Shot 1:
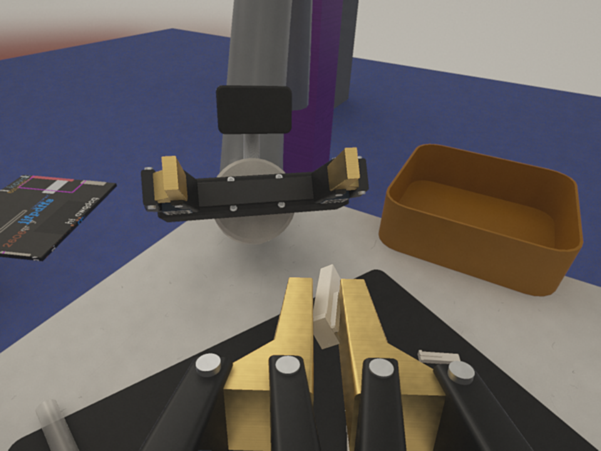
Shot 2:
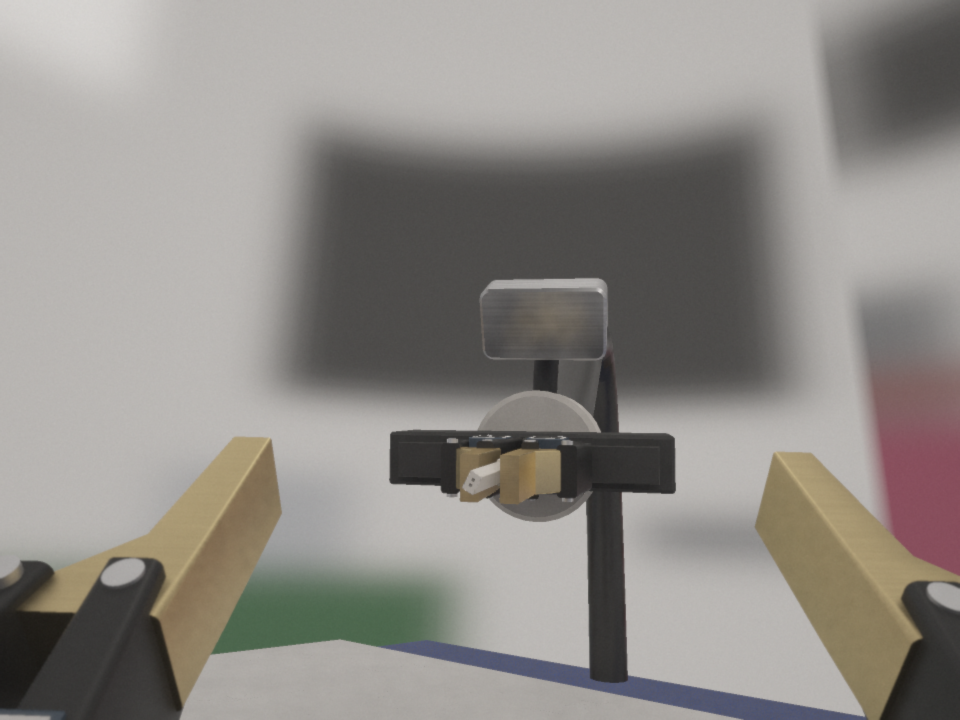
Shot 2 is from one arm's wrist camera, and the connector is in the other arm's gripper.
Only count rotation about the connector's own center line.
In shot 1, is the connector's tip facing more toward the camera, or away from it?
away
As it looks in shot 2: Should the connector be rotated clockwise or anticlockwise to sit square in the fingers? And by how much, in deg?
anticlockwise, 29°
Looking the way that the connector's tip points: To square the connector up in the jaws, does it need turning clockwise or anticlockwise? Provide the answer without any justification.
clockwise
